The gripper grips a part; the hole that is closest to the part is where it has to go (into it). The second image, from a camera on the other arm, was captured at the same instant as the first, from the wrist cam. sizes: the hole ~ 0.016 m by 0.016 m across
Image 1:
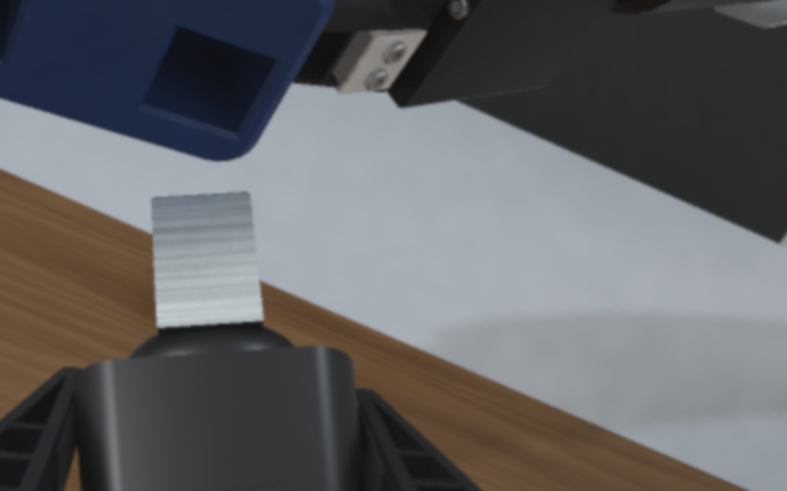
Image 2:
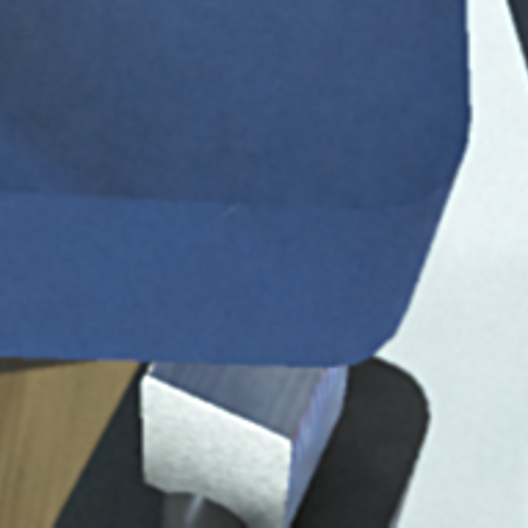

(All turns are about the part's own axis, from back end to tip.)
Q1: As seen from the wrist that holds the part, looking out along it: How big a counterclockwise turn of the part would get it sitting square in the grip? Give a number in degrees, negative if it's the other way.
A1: -5
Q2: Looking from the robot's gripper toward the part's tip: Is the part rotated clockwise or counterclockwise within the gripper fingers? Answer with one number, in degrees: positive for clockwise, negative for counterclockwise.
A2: -5
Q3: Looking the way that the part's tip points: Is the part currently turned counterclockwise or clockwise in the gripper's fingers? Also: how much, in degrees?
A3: 5 degrees counterclockwise
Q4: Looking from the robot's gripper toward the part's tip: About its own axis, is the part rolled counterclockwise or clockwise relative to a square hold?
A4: counterclockwise
